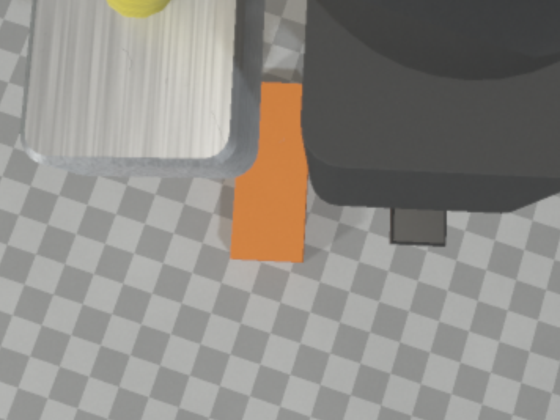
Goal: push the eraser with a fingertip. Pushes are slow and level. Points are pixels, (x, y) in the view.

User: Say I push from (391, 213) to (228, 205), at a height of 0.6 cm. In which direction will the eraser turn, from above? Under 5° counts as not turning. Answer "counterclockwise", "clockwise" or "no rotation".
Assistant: clockwise
